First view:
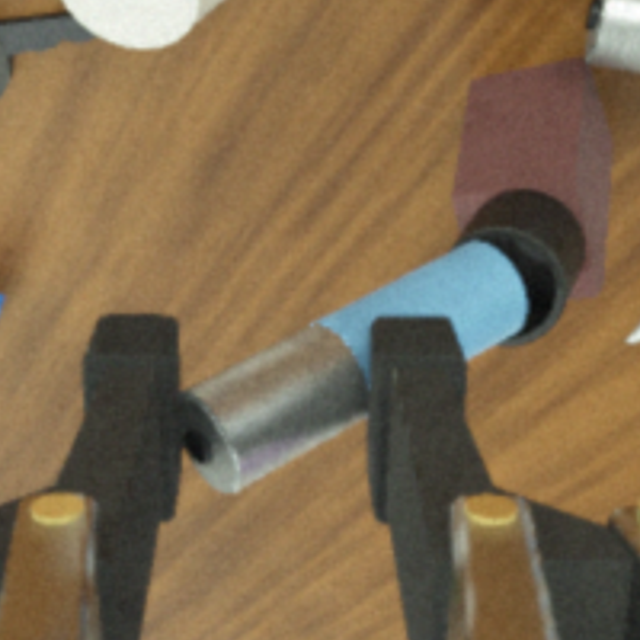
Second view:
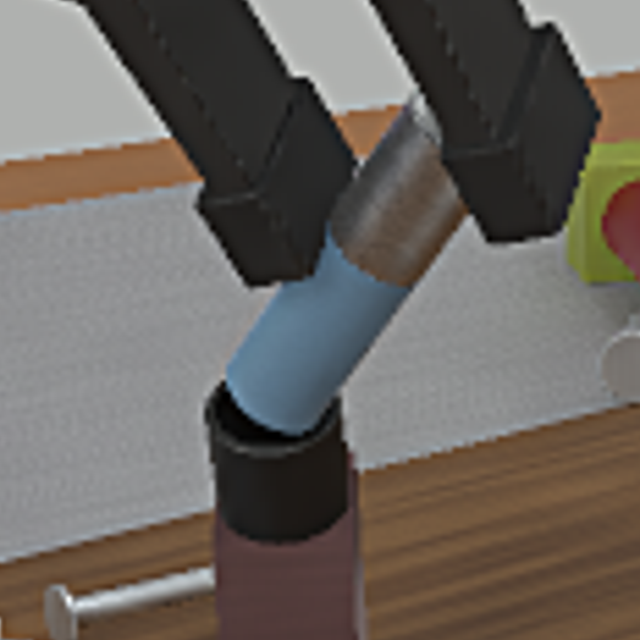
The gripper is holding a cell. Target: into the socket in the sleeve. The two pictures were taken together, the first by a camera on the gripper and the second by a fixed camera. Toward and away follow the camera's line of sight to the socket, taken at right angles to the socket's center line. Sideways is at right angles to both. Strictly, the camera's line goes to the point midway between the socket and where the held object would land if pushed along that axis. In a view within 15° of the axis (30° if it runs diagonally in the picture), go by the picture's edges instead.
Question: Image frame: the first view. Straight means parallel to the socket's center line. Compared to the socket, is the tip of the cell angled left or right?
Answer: Right.
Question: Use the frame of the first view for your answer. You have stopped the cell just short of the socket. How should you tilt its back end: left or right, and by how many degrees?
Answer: Right, 25°
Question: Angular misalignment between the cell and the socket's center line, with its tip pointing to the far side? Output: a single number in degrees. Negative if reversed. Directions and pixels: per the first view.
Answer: -22
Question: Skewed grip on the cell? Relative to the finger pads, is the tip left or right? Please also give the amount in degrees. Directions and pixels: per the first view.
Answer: 52° right
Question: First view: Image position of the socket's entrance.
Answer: (501, 289)
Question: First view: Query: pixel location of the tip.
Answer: (490, 288)
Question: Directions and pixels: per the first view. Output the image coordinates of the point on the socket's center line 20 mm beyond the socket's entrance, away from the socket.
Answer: (468, 348)
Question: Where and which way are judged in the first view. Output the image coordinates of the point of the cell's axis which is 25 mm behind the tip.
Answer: (356, 361)
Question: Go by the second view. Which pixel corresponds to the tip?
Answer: (271, 393)
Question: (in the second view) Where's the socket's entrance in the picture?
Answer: (272, 406)
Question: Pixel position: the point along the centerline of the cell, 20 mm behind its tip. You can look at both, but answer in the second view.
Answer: (343, 291)
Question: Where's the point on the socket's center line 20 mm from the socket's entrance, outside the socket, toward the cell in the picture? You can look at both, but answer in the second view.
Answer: (258, 289)
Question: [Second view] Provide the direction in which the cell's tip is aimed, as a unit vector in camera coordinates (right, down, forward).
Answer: [-0.46, 0.57, 0.67]
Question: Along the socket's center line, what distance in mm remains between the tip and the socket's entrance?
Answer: 3.8 mm
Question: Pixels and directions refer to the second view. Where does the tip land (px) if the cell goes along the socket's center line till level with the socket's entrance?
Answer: (274, 414)
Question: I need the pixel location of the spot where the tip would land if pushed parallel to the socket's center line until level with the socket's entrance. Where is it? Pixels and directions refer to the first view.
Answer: (496, 277)
